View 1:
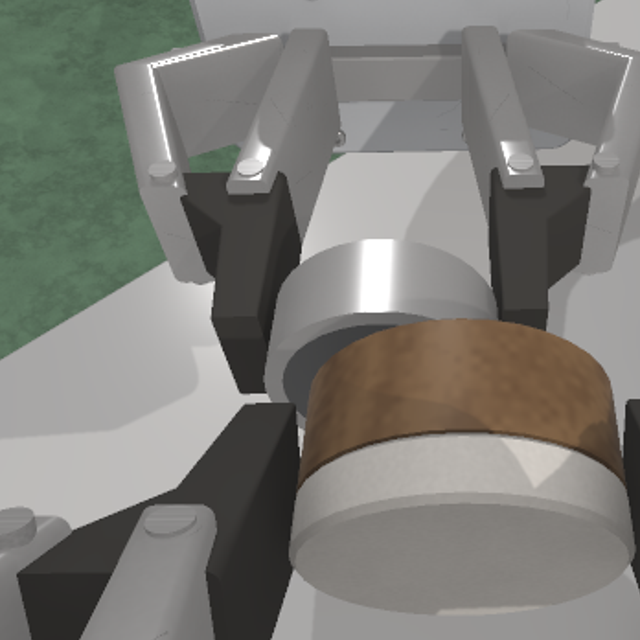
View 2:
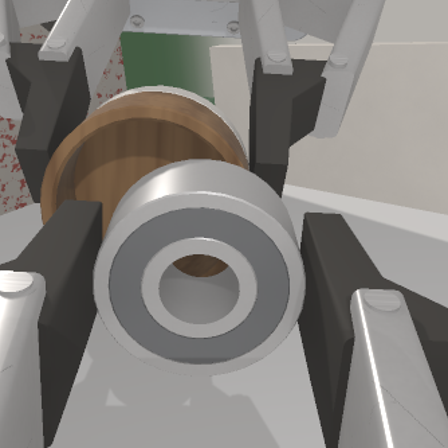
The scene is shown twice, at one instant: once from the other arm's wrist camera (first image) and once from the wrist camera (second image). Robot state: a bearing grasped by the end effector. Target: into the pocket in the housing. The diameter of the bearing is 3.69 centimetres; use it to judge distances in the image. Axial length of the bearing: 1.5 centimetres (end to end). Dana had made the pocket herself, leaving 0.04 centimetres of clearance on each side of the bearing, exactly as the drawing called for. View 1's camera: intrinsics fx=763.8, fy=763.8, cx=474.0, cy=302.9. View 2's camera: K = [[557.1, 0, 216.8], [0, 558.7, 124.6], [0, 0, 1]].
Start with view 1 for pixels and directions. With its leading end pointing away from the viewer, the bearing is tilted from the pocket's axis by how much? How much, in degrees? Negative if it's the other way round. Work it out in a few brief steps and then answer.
Leading end at (385, 388)
10 mm back along its center line: (387, 338)
If it were straight, that would be at (388, 335)
The difference has a component of 2.4 px away from the viewer
At about 3.48 px/mm, that's 2.4 / 3.48 = 0.7 mm
Its tail end leans asin(0.7 / 10) = 4° that way, so its leading end points toward the viewer
Answer: -4

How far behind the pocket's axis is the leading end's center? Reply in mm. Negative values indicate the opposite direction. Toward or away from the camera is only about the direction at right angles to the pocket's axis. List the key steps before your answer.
View 1: leading end at (385, 388), pocket at (461, 405)
View 2: leading end at (201, 246), pocket at (146, 210)
Let g be the gap along the axis, d the offset away from view 1's camera, and s the offset to the right in view 1
s ≈ -11.6 mm
In view 1 it looks 2.7 mm out along the axis: 0.87 g - 0.5 d - 0.03 s = 2.7
In view 2 it looks 2.9 mm out along the axis: 0.41 g + 0.86 d + 0.32 s = 2.9
Solving: g = 5.6 mm, d = 5.0 mm
Answer: 5.0

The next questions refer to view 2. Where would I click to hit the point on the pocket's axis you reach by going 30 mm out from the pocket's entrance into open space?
(118, 286)

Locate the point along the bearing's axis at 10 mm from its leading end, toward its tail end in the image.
(200, 274)

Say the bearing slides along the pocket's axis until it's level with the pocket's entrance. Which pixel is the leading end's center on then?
(202, 234)

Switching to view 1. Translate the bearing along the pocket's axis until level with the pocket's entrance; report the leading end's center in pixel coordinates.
(383, 420)

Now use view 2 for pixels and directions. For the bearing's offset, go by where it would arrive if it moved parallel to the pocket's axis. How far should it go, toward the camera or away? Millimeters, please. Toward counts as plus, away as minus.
+2.3 mm

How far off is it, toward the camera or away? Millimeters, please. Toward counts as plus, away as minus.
-2.3 mm
